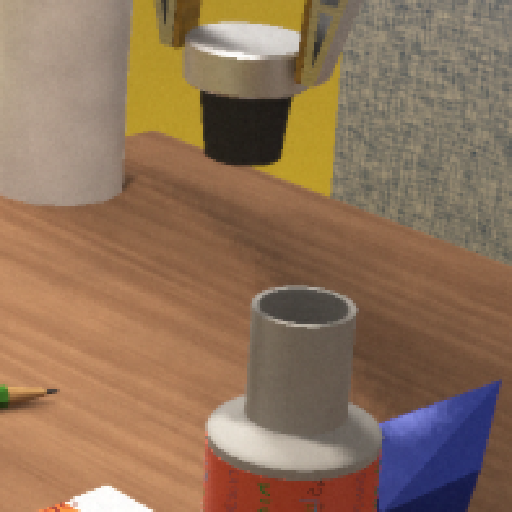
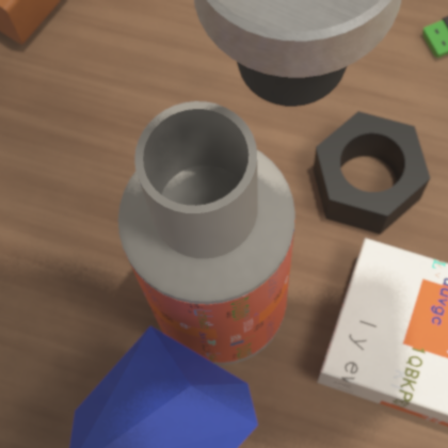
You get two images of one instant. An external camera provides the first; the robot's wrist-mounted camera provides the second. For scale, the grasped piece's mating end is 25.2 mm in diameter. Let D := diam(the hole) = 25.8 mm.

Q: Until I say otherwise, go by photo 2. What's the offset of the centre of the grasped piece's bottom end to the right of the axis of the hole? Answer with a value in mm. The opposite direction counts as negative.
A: 22
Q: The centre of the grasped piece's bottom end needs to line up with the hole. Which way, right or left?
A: Left
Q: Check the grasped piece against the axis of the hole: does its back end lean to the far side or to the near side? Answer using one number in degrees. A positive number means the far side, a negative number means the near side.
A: 0
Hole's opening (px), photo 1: (304, 306)
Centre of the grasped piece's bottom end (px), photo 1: (242, 154)
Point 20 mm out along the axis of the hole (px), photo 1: (309, 239)
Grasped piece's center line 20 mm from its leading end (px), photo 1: (246, 84)
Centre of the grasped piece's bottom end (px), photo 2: (292, 57)
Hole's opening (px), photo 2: (195, 156)
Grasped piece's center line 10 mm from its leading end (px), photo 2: (294, 26)
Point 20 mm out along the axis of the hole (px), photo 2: (188, 115)
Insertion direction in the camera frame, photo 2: [0.06, 0.28, 0.96]
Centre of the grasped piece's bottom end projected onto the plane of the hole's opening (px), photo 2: (285, 152)
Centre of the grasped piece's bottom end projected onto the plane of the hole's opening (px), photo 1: (234, 289)
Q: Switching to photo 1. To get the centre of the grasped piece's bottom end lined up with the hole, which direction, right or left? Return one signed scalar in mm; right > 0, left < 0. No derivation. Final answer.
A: 20
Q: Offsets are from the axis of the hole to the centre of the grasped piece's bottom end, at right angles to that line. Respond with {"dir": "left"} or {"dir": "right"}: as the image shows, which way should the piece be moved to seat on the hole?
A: {"dir": "right"}
